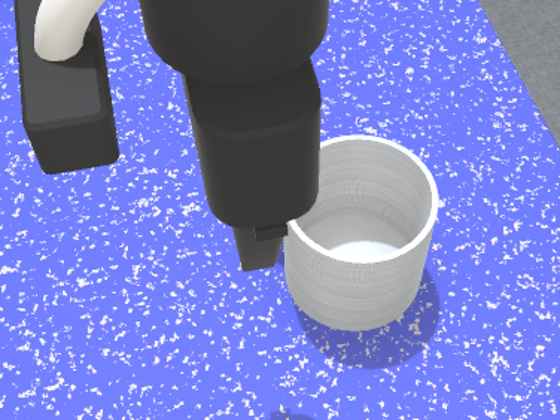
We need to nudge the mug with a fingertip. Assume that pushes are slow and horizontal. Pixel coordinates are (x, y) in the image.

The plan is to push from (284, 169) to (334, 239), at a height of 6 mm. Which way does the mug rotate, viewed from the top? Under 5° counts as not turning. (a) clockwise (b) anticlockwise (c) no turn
c
